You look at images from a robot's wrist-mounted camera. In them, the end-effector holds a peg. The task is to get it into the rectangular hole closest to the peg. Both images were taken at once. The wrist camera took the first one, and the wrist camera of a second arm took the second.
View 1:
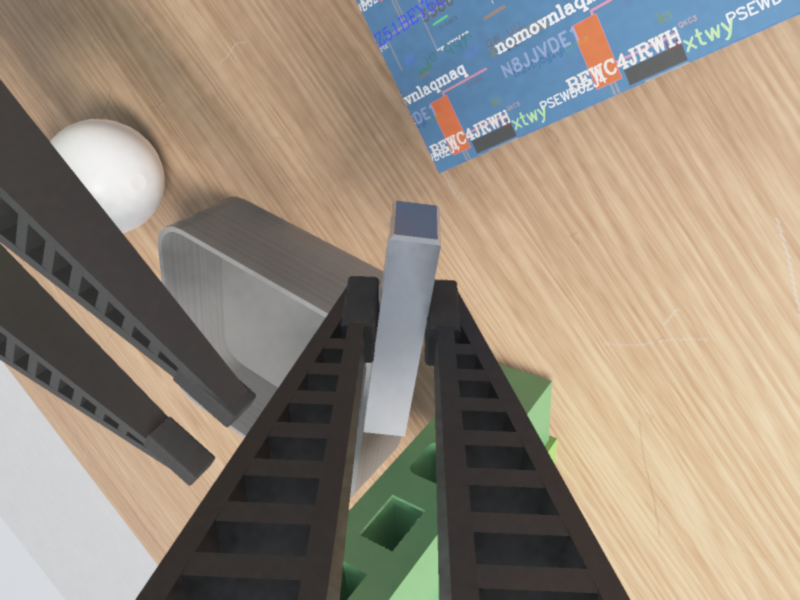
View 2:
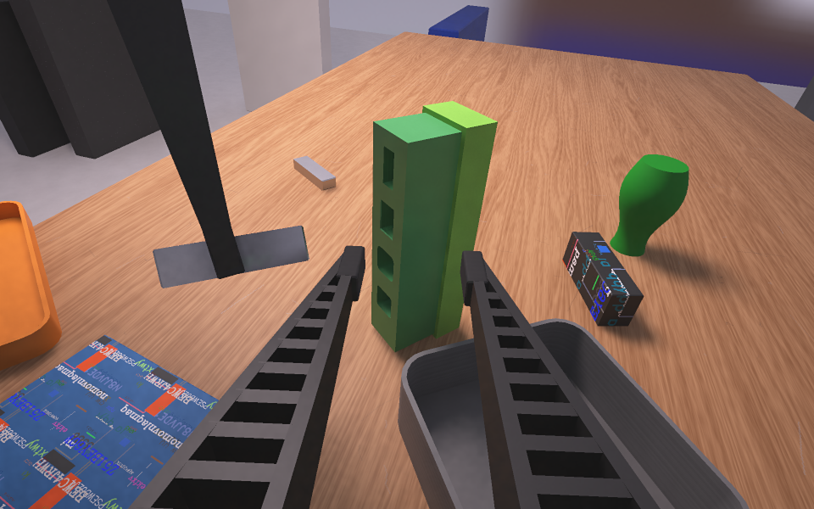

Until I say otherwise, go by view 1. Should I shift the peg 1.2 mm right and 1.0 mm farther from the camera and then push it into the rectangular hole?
Not yet. That move goes the wrong way. Swing the peg's rear end 10° left and 7° farther from the camera, pivoting on its tip. Twist it 33° clockwise, as seen from its rear end. Shift the peg 1.2 mm left and 1.0 mm farther from the camera. Then guide it straight in.

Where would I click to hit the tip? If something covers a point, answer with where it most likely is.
(385, 413)

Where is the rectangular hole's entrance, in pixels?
(392, 522)

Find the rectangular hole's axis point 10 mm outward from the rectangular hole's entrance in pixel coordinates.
(389, 498)

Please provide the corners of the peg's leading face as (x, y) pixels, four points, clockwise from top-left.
(370, 392), (402, 395), (401, 435), (366, 432)

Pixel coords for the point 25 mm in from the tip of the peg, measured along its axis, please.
(396, 341)

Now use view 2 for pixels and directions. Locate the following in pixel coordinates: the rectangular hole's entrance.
(386, 219)

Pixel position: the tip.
(305, 242)

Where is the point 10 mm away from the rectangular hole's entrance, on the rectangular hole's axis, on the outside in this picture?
(369, 225)

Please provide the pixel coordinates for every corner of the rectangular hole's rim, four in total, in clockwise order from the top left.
(381, 200), (393, 210), (392, 239), (380, 228)

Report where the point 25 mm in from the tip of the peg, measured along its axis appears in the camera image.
(246, 252)

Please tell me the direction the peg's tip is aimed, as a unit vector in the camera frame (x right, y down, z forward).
[0.92, -0.19, 0.33]

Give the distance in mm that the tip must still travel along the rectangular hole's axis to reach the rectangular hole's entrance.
42.3 mm

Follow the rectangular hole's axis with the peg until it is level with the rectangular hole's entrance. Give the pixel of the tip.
(385, 218)

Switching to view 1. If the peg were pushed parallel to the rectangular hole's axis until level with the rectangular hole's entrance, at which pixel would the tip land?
(396, 524)
